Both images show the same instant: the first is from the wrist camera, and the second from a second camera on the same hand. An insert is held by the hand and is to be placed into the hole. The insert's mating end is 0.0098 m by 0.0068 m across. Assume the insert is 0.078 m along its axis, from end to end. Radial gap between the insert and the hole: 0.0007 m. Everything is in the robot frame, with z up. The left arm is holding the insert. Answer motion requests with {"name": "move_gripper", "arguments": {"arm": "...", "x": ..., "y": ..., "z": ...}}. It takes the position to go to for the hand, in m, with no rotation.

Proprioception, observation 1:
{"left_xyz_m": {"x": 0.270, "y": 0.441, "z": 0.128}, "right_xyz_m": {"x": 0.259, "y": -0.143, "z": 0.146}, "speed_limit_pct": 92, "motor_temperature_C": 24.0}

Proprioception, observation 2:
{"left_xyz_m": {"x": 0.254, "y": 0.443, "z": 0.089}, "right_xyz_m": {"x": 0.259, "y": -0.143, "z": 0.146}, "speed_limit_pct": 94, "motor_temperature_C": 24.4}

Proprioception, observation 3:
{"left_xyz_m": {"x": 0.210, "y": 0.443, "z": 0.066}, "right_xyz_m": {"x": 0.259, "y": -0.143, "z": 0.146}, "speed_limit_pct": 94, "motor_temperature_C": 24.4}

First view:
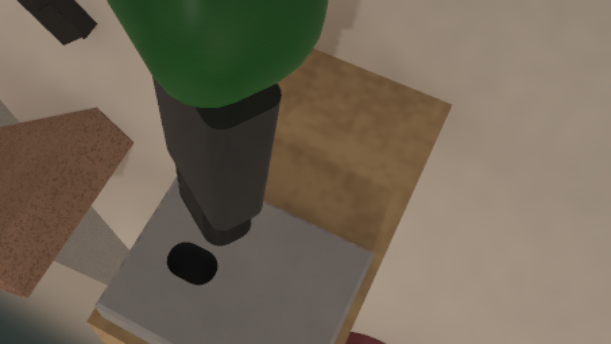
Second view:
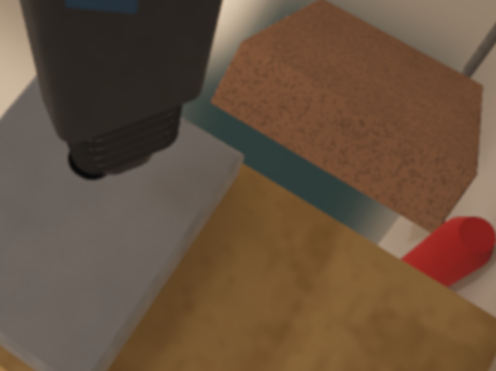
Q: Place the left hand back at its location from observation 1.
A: {"name": "move_gripper", "arguments": {"arm": "left", "x": 0.270, "y": 0.441, "z": 0.128}}
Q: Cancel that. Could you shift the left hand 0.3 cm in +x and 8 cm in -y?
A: {"name": "move_gripper", "arguments": {"arm": "left", "x": 0.213, "y": 0.363, "z": 0.066}}
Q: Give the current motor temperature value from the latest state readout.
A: 24.4 C
